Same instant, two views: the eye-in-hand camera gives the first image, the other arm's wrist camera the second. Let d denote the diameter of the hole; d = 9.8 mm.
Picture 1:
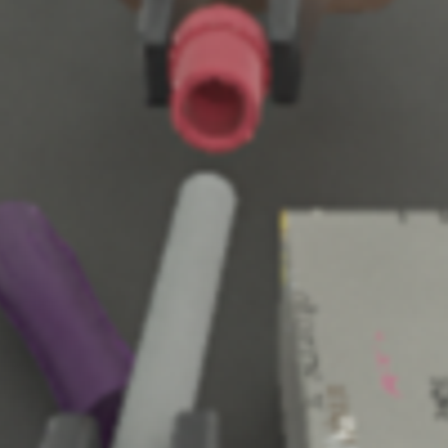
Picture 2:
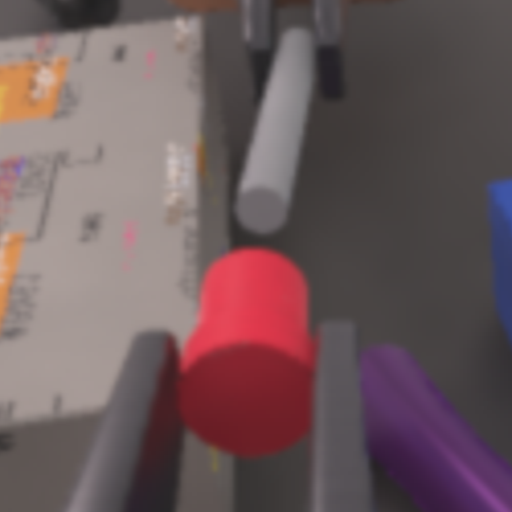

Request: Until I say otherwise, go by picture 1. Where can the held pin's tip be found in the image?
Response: (207, 198)
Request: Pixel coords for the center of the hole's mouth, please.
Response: (214, 111)
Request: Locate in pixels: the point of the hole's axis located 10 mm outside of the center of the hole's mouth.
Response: (211, 137)
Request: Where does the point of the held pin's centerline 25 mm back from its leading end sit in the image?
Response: (185, 292)
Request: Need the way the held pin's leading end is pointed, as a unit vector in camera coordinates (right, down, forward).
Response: [0.06, -0.66, 0.74]
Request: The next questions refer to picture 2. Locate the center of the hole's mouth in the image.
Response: (255, 293)
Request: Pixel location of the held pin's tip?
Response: (261, 209)
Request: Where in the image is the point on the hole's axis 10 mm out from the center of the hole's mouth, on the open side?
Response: (257, 256)
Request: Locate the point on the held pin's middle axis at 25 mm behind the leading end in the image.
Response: (276, 145)
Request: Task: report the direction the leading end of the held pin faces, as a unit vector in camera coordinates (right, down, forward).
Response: [0.02, 0.56, -0.83]
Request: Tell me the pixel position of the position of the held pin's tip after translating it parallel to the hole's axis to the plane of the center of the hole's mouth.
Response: (256, 306)
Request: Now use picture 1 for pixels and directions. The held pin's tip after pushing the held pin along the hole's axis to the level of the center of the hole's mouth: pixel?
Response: (216, 123)
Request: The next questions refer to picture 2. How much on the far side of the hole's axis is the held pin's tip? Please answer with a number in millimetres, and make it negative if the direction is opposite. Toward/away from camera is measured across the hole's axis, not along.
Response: 1.9
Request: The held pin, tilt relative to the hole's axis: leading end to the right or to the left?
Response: left
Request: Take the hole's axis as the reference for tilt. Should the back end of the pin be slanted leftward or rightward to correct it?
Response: It should be slanted leftward.
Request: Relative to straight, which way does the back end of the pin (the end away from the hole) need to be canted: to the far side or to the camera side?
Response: Camera side
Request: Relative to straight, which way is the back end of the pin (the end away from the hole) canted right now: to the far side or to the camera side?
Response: Far side
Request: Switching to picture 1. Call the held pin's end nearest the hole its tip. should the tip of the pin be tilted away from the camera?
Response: yes
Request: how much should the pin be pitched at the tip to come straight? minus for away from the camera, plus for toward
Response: -3°
